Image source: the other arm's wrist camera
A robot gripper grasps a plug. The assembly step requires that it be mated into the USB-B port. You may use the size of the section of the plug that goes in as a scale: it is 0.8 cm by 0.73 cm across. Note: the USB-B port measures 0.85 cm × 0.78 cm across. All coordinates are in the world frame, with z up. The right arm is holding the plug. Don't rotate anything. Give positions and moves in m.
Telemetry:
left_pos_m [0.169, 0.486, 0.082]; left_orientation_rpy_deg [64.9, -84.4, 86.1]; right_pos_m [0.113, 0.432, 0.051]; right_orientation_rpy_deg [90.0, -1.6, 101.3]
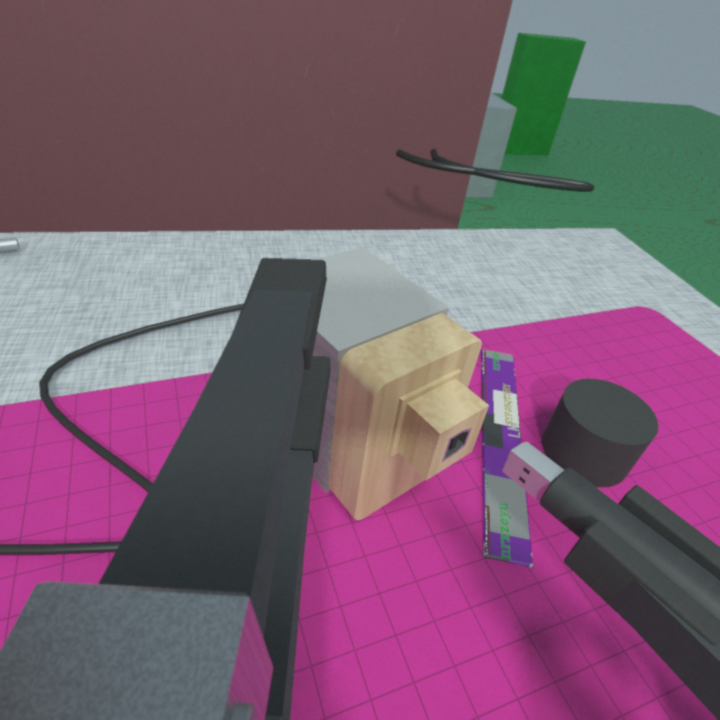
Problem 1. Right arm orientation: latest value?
[90.0, -1.6, 101.3]
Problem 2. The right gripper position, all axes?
[0.113, 0.432, 0.051]
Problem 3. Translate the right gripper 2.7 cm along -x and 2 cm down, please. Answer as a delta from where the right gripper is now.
[-0.027, 0.000, -0.020]
